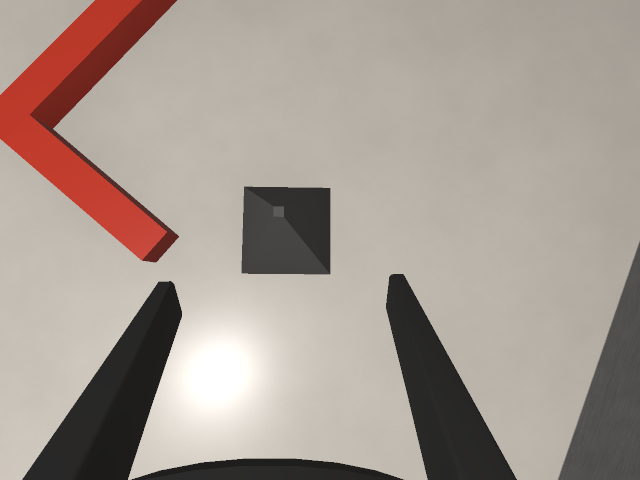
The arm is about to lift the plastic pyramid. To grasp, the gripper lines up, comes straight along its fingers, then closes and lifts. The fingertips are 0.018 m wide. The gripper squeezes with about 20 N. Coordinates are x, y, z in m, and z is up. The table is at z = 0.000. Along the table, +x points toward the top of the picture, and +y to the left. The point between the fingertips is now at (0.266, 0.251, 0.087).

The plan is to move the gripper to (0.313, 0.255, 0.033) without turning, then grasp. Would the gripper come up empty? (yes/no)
no

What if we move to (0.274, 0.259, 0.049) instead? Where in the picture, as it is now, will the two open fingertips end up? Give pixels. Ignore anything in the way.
(190, 277) and (355, 272)

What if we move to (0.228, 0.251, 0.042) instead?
(206, 376) and (370, 370)

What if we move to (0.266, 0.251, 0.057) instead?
(200, 295) and (374, 289)

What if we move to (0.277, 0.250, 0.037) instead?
(215, 271) and (370, 266)

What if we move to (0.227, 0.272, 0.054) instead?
(152, 383) and (329, 376)

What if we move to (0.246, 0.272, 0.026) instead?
(176, 333) and (326, 327)

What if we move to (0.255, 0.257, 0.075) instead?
(174, 325) and (369, 318)
